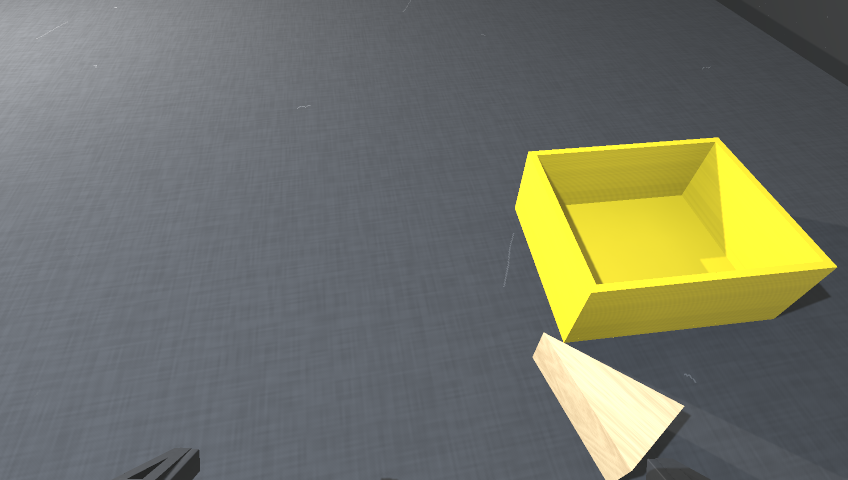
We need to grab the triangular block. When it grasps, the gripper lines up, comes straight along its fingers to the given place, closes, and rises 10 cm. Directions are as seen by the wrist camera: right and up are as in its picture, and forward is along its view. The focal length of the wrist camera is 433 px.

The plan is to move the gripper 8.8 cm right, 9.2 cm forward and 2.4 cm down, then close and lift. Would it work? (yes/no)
yes

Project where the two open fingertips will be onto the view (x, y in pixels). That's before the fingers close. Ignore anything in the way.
(503, 409) and (737, 414)

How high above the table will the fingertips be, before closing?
1.3 cm

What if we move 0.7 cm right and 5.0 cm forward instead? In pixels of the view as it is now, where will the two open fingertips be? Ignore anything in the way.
(293, 387) and (592, 393)

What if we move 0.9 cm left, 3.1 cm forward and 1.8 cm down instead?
(224, 467) and (565, 475)
